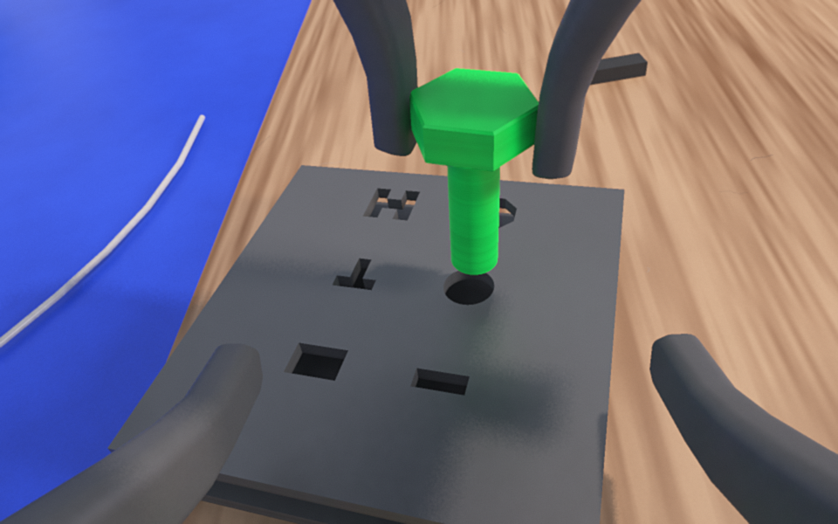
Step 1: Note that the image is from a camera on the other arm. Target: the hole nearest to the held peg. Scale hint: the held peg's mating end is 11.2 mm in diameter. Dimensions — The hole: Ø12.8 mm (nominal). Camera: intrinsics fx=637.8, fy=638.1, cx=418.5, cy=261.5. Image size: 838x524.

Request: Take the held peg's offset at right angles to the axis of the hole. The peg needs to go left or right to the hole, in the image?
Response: Left
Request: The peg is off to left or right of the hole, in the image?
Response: Right
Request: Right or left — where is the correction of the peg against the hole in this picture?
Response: Left
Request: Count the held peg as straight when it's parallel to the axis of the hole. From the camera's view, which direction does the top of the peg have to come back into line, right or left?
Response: Left
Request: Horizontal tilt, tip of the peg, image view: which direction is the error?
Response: Left
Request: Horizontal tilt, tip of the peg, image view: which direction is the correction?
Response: Right
